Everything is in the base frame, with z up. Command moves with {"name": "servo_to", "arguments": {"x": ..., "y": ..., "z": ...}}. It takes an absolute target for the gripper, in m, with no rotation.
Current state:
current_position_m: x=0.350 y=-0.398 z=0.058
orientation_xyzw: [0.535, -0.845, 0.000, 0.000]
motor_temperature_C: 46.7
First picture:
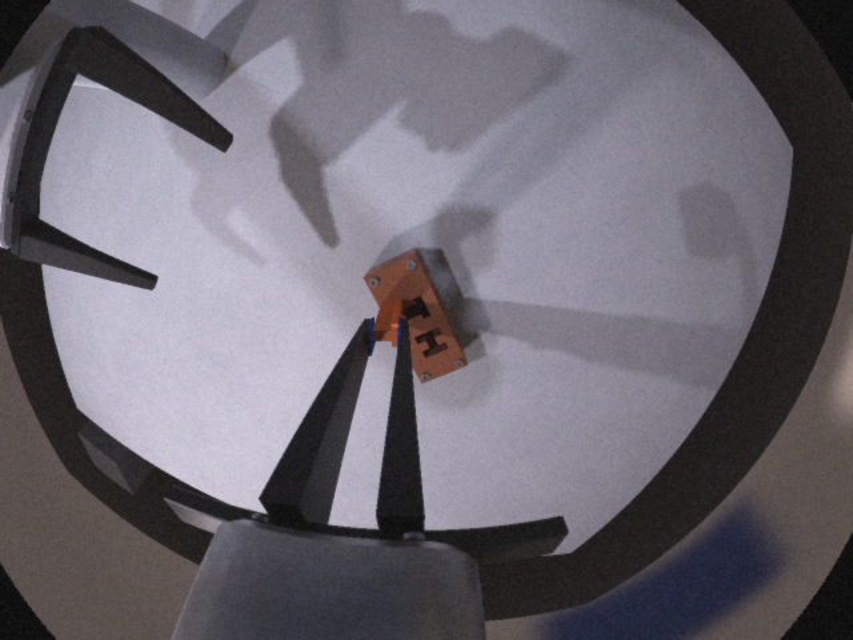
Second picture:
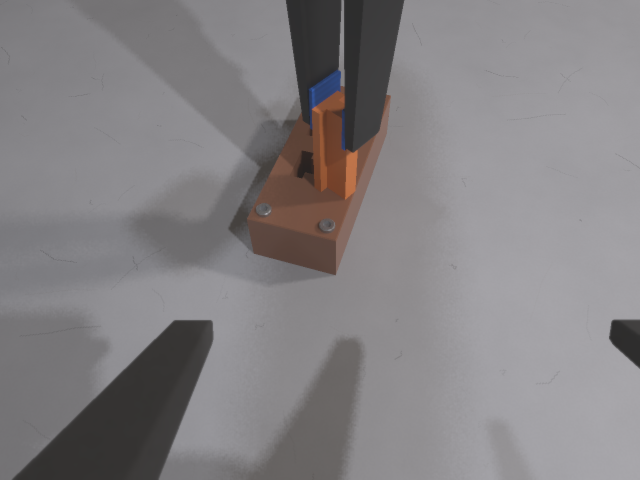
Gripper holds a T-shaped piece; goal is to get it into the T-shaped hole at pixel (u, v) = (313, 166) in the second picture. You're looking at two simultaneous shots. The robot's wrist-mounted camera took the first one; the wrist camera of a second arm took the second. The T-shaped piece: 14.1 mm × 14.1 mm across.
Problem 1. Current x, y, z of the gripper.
x=0.350 y=-0.398 z=0.058
